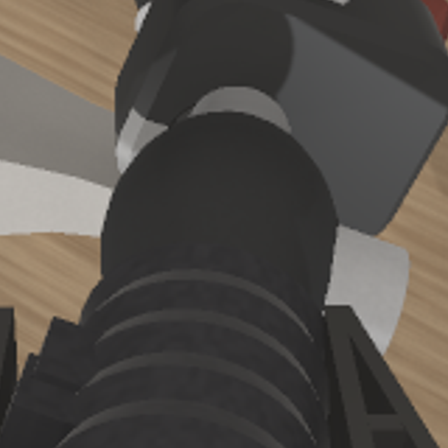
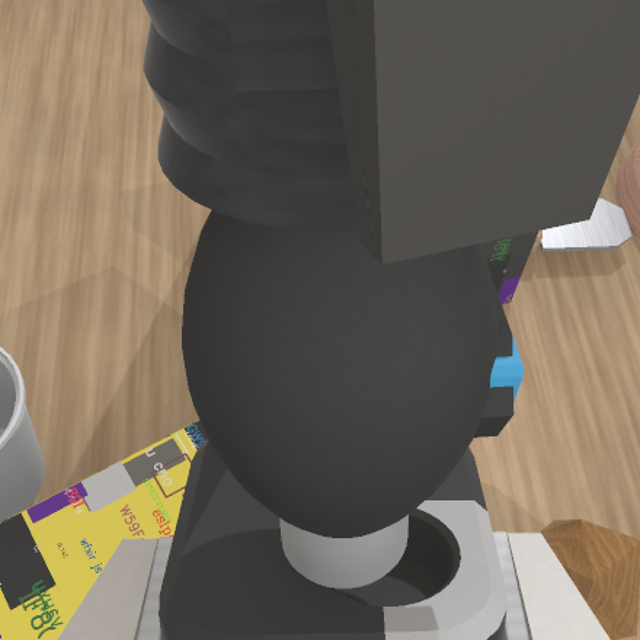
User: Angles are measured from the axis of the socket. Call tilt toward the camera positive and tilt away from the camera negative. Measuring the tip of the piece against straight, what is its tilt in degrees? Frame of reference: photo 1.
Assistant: -7°
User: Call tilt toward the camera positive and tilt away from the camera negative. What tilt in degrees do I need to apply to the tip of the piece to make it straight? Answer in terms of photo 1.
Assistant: +7°
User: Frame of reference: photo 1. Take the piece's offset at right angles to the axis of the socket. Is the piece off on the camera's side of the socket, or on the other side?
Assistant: the camera's side
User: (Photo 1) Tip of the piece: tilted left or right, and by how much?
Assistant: Right by 9°
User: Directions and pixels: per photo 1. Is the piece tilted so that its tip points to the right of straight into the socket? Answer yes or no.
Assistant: yes
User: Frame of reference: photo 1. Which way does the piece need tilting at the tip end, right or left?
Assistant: Left
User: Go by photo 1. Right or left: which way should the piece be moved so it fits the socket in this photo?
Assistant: left
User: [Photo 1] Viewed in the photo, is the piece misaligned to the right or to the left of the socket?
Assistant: Right
